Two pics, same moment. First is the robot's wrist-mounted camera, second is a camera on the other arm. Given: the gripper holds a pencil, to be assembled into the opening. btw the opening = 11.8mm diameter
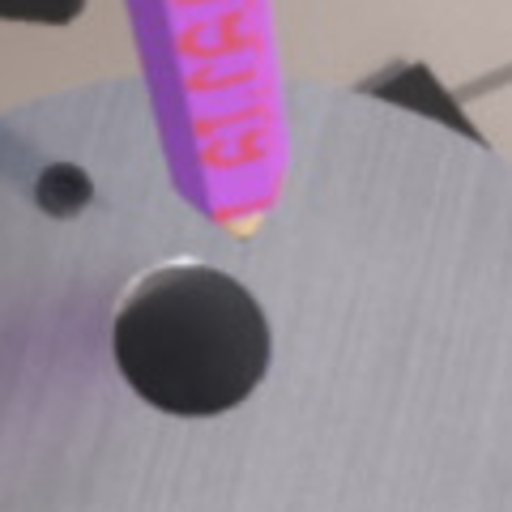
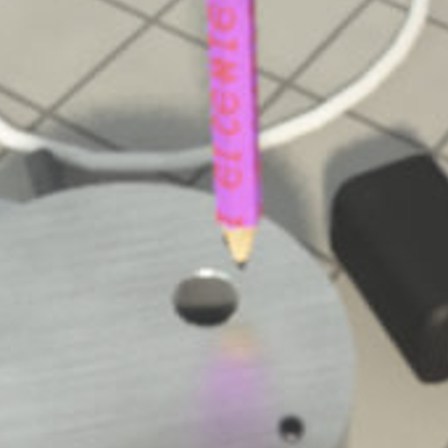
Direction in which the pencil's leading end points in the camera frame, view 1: [0.13, 0.38, 0.91]
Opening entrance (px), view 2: (206, 299)
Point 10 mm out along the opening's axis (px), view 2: (206, 261)
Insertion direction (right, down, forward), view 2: [-0.02, 0.78, 0.62]

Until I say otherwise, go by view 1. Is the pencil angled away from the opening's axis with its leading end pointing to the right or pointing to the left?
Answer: Right

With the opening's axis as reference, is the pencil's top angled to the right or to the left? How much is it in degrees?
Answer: Left, 16°

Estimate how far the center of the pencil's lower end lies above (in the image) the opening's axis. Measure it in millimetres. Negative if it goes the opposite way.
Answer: 5.7

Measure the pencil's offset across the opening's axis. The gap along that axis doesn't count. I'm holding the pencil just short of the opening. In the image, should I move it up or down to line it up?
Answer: down
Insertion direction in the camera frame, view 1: [-0.15, 0.29, 0.95]
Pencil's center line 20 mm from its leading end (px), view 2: (237, 168)

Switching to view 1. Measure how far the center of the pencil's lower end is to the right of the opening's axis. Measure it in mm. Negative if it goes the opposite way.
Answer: 2.4

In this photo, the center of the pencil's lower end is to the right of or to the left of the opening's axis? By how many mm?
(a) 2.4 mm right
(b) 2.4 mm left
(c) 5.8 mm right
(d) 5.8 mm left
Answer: a
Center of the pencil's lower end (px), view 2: (241, 269)
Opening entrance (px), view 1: (192, 338)
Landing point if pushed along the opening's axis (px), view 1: (223, 267)

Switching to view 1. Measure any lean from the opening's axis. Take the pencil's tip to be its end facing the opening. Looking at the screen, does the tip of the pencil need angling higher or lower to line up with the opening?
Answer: Higher
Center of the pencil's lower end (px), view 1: (242, 236)
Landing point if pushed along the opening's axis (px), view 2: (241, 296)
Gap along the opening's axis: 7.2 mm
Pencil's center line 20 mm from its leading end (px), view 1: (217, 104)
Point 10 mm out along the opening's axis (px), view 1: (217, 299)
